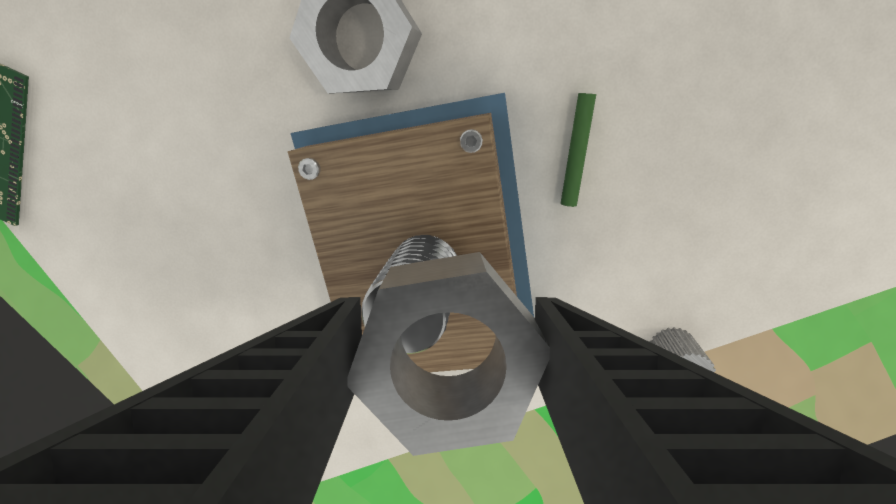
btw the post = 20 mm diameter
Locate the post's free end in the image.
[402, 317]
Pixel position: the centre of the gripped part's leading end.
[448, 331]
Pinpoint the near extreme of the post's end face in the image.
[413, 282]
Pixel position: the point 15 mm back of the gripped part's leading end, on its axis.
[448, 362]
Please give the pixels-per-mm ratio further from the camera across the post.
3.9
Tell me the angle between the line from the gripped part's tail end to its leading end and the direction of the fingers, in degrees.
0°
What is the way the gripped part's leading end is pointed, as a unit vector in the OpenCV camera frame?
[0.00, -0.20, 0.98]
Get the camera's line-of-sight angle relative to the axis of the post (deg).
31°
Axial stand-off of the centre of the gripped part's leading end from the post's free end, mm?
3.4 mm
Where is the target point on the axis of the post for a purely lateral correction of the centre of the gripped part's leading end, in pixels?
[399, 325]
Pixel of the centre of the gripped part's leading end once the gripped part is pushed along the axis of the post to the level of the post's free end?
[450, 323]
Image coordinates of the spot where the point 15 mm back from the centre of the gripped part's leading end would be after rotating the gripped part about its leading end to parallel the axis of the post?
[438, 373]
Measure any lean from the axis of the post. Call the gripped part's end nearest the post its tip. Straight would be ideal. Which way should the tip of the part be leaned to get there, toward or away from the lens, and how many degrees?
Toward the lens, 10°
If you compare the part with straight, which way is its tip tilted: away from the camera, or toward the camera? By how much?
Away from the camera, 10 degrees
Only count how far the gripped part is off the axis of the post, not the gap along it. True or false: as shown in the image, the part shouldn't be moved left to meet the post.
False
